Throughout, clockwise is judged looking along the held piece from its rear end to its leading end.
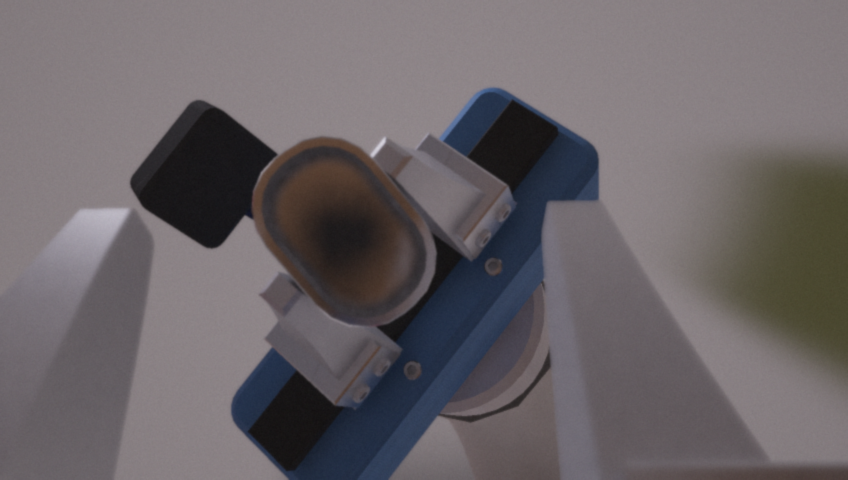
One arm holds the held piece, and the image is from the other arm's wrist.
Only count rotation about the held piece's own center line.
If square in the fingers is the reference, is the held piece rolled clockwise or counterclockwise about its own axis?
counterclockwise
